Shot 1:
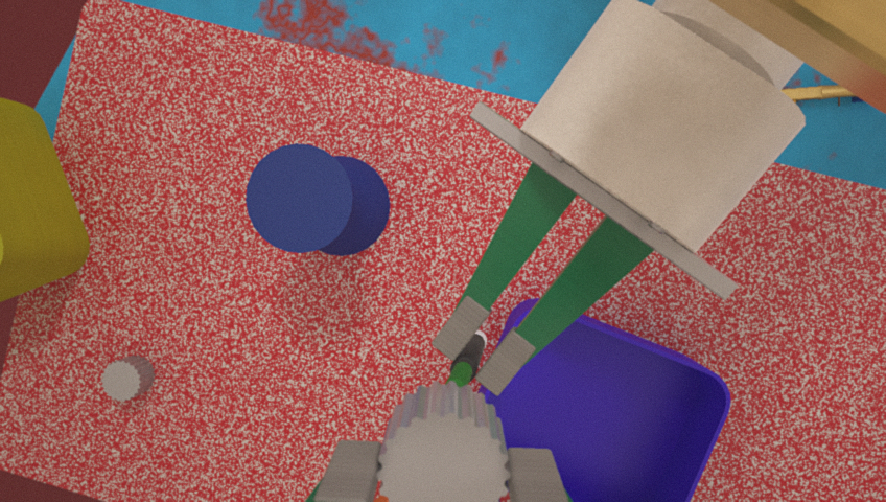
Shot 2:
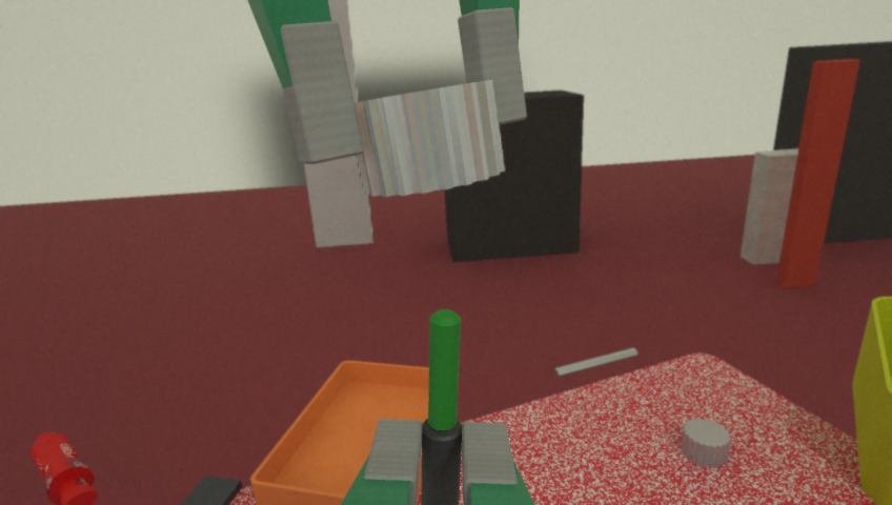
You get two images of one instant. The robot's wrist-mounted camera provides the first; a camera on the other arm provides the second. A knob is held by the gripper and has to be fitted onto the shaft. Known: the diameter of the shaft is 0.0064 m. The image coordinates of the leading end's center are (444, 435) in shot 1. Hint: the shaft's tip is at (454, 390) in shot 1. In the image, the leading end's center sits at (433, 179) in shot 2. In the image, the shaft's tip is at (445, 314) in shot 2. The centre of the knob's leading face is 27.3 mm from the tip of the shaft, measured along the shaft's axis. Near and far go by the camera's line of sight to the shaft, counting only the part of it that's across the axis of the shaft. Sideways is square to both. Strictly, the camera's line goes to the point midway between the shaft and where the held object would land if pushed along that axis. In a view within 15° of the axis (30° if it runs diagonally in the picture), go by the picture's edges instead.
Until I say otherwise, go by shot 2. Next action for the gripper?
Swing the knob's tail end 11 degrees right and 4 degrees towards the camera, pivoting on its leading end. Move the knob 2.9 mm right and 2.8 mm towards the camera. Then slide it straight on.

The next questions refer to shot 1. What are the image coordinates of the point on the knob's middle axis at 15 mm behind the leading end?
(443, 471)

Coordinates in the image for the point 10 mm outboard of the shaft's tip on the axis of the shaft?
(450, 399)

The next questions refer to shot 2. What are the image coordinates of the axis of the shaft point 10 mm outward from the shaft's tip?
(446, 268)

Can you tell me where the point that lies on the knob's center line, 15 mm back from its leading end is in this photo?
(420, 99)

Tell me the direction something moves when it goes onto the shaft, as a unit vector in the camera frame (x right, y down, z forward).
[-0.03, 0.93, 0.36]

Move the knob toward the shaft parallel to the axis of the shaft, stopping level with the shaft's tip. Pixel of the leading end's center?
(431, 307)

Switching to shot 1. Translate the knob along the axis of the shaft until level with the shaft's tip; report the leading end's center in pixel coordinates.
(456, 404)
